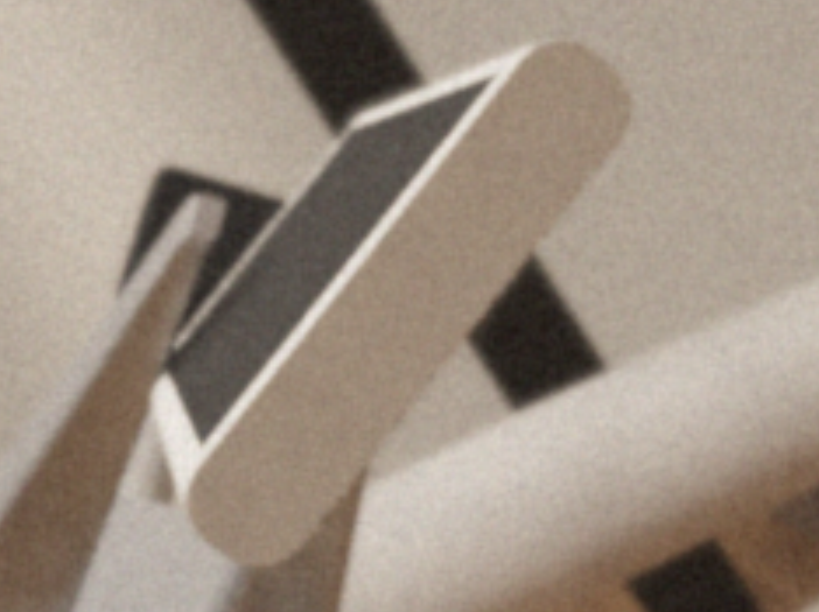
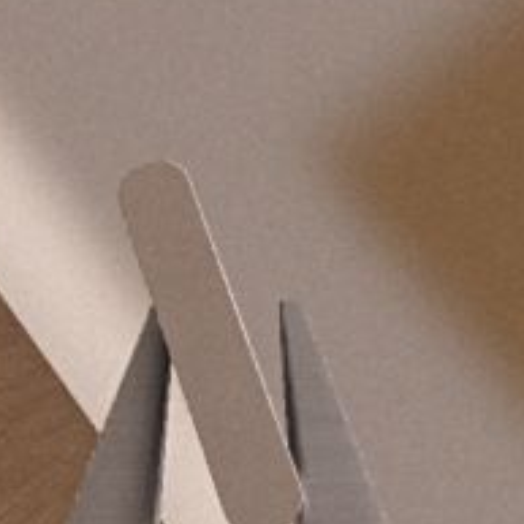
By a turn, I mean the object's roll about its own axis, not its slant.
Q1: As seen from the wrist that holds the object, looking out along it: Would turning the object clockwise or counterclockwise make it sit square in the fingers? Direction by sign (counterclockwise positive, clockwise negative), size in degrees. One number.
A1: -21
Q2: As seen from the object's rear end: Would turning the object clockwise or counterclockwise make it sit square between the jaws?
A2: Clockwise
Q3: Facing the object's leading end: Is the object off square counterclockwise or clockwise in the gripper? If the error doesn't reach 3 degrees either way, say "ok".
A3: Clockwise
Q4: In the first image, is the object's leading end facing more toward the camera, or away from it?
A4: Toward
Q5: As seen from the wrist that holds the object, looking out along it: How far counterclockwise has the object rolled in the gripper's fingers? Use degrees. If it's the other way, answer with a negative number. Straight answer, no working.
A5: 21
